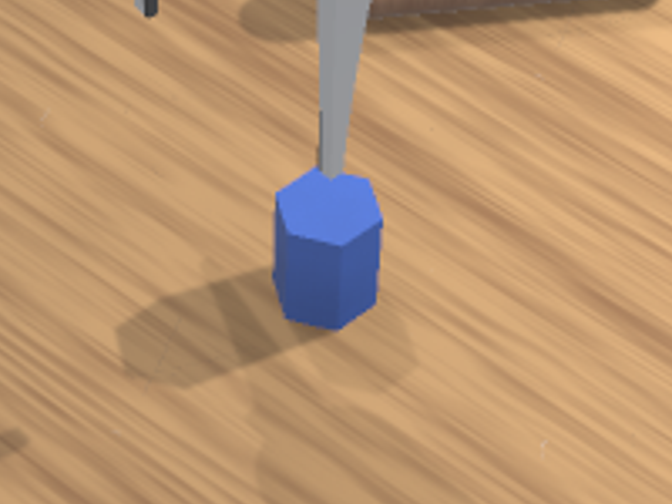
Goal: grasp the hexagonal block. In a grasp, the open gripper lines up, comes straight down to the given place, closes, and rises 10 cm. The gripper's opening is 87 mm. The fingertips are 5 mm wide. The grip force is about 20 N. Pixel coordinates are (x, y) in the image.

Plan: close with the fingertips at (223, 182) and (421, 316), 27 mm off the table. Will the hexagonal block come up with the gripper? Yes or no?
Yes
